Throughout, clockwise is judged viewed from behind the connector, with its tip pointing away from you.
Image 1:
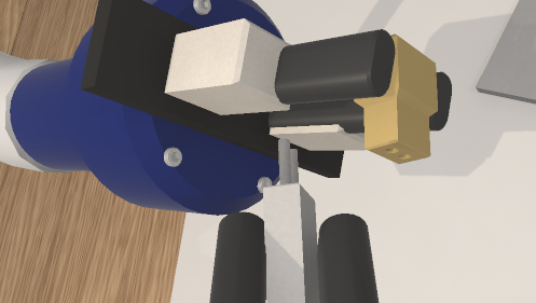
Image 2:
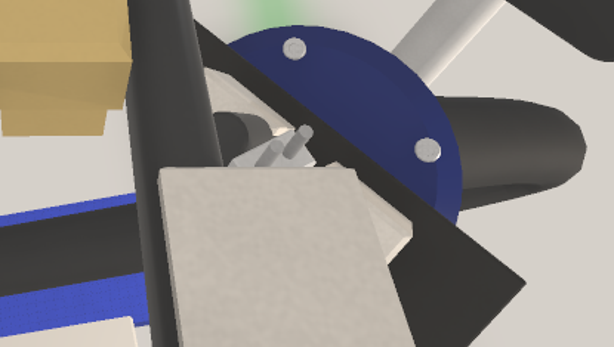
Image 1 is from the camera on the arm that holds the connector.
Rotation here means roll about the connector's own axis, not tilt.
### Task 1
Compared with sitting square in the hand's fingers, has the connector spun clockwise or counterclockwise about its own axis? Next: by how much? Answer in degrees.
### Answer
counterclockwise, 17°

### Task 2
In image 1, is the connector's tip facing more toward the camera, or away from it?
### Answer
away
